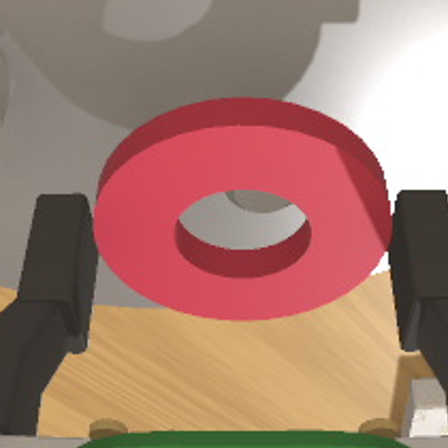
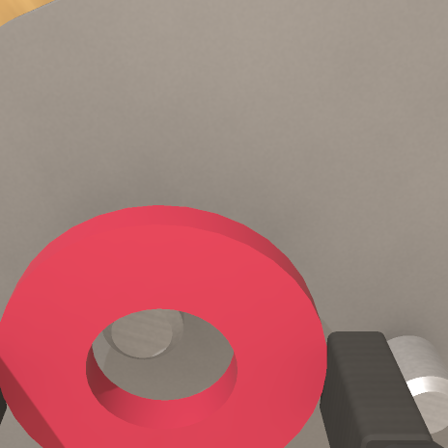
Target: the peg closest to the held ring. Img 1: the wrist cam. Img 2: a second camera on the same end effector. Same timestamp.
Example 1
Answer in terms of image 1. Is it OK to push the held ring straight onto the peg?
No. Shift the held ring 4.0 mm right. Then slide it straight on.
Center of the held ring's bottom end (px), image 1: [242, 207]
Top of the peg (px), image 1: [263, 194]
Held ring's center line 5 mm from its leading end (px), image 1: [242, 228]
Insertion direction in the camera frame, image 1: [0.07, -0.77, 0.64]
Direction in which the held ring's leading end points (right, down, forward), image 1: [0.07, -0.77, 0.64]
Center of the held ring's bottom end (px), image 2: [163, 345]
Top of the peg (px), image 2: [141, 333]
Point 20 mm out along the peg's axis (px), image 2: [131, 414]
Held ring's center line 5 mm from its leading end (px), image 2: [162, 363]
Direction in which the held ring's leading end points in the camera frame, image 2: [-0.01, -0.43, 0.90]
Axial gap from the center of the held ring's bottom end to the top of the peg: 3.4 mm
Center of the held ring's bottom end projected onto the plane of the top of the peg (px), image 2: [164, 333]
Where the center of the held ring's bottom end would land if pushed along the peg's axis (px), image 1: [242, 194]
